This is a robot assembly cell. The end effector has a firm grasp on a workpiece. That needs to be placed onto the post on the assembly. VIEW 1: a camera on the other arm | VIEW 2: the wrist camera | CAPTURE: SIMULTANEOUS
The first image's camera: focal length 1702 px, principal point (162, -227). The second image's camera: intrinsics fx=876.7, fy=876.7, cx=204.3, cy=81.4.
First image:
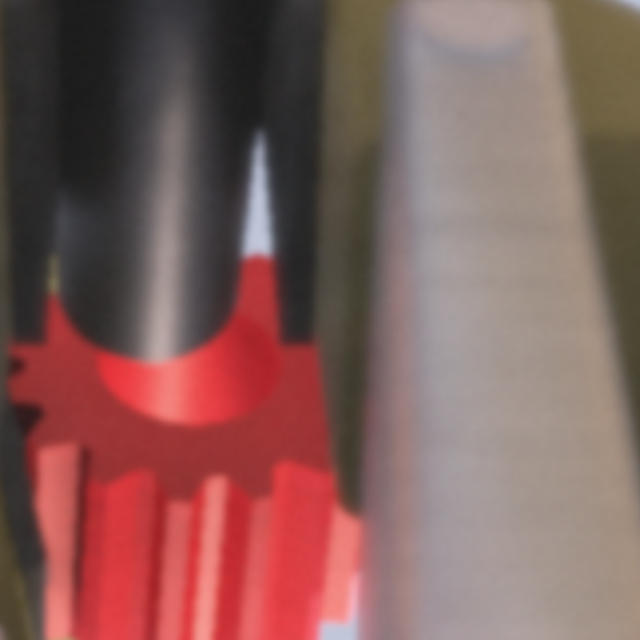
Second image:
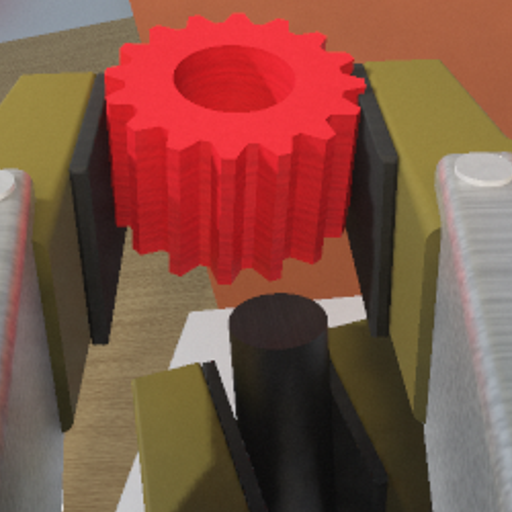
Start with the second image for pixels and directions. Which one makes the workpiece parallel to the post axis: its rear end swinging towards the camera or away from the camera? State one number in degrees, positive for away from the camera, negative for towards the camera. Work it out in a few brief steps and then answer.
If it were straight, the workpiece would be seen about 65° from end-on
It's seen about 49° from end-on
Its rear end leans 65 - 49 = 16° towards the camera, so its leading end points away from the camera
=> 16

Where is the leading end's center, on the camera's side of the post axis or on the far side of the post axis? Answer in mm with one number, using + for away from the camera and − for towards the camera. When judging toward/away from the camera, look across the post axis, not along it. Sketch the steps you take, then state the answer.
The second image: leading end at (230, 196), post at (277, 319)
The first image: leading end at (189, 357), post at (147, 281)
Let g be the gap along the axis, d the offset away from the second image's camera, and s the offset to the right in the second image
s ≈ -4.4 mm
In the second image it looks 13.8 mm out along the axis: 0.84 g + 0.54 d + 0.01 s = 13.8
In the first image it looks 4.8 mm out along the axis: 0.59 g - 0.77 d + 0.24 s = 4.8
Solving: g = 14.3 mm, d = 3.4 mm
=> 3.4

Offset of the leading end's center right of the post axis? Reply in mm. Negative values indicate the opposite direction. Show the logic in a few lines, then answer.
Leading end at (230, 196), post at (277, 319)
Gap along the axis ≈ 14.3 mm
Pushed straight on, it lands at (238, 306)
Its miss has a component of 37.7 px left
Scale that way ≈ 8.55 px/mm
Offset = 37.7 / 8.55 = 4.4 mm
=> -4.4
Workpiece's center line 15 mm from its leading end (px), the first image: (176, 528)
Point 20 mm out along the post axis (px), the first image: (136, 460)
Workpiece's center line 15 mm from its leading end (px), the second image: (233, 87)
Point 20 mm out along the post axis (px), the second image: (267, 159)
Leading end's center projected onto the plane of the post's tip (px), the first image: (201, 225)
